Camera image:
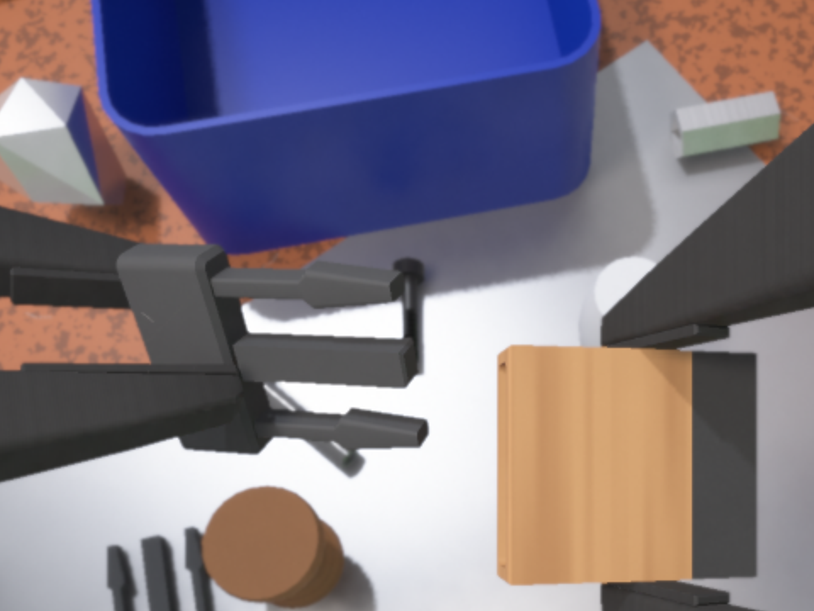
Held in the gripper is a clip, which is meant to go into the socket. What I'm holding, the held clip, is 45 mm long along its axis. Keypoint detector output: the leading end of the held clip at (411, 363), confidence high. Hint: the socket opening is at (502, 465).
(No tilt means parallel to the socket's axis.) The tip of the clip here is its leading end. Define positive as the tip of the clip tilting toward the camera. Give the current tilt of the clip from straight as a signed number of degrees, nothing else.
27
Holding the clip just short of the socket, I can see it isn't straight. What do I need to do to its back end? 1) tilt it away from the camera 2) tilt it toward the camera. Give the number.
2
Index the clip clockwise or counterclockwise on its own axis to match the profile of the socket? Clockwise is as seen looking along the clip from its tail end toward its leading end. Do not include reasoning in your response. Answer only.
counterclockwise
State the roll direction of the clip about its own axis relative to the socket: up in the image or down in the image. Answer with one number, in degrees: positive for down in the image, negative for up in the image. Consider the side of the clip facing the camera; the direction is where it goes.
34
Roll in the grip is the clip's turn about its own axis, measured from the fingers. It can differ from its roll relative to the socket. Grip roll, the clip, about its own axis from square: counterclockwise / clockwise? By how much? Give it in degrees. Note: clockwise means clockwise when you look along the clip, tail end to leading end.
counterclockwise, 30°
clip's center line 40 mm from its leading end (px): (187, 353)
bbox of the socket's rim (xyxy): [498, 360, 505, 569]
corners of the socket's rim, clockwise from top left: (498, 365), (505, 360), (505, 569), (498, 564)
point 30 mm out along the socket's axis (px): (308, 465)
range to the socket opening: 14.0 cm
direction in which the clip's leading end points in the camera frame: [0.97, 0.07, -0.23]
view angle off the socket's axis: 80°
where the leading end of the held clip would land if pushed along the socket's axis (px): (502, 366)
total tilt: 28°
